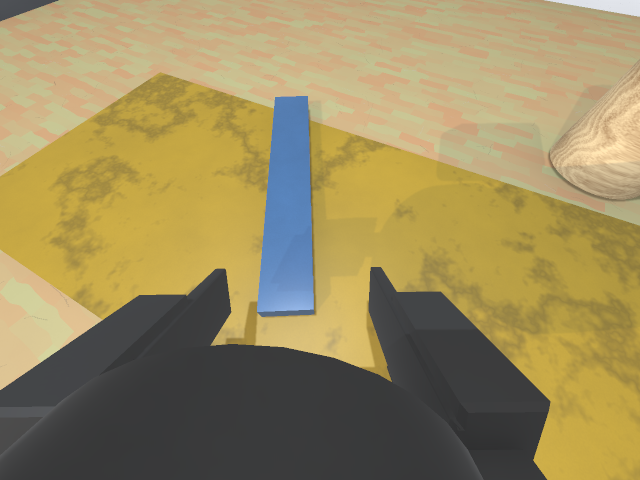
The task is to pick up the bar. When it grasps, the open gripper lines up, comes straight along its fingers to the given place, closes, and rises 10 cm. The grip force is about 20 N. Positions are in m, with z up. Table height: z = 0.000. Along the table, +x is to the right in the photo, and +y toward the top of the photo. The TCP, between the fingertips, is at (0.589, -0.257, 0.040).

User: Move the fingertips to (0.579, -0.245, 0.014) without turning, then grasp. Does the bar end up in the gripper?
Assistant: Yes.
